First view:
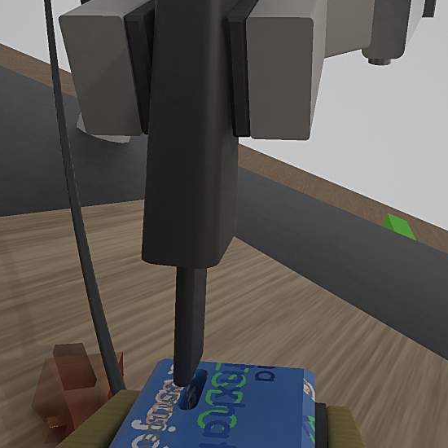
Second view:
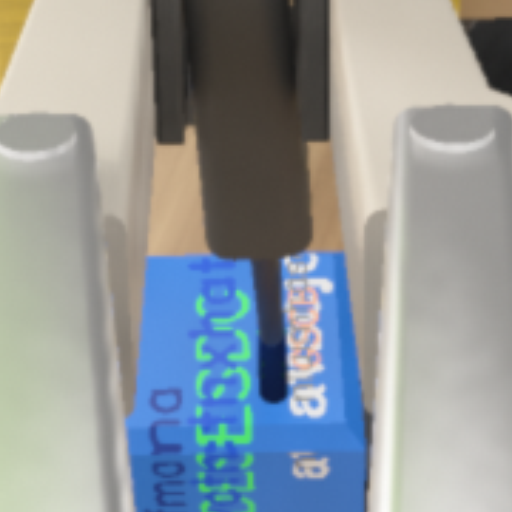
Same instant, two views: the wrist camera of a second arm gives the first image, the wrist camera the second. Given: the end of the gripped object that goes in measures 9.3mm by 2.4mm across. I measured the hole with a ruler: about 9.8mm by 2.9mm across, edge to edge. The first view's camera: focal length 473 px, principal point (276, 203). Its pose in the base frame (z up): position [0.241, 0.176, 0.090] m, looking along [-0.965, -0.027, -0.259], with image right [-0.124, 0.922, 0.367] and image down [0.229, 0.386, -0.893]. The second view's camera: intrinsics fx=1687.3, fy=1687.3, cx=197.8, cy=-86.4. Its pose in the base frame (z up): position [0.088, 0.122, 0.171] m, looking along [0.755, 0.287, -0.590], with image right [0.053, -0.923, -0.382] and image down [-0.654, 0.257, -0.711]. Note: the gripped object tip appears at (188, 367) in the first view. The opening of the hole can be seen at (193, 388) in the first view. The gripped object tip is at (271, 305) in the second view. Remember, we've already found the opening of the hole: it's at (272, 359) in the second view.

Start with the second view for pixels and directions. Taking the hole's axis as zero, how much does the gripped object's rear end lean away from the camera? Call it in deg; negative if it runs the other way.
0

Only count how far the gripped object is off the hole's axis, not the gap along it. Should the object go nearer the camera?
Yes

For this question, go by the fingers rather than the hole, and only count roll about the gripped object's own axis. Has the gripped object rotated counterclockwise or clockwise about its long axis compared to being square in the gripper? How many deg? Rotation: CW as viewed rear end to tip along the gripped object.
0 degrees
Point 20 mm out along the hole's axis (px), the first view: (192, 259)
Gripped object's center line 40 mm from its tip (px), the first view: (200, 70)
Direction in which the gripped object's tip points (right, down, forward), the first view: [-0.08, 0.97, 0.24]
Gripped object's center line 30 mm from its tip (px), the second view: (247, 88)
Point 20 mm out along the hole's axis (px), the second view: (268, 225)
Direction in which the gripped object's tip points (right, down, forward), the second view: [0.09, 0.75, 0.65]
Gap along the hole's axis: 5 mm
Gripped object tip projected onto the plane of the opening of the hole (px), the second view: (272, 336)
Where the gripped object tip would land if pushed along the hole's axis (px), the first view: (189, 398)

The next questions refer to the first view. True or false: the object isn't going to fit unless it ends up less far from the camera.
False

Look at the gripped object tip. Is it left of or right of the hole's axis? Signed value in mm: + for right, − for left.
-1

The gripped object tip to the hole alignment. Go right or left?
Right
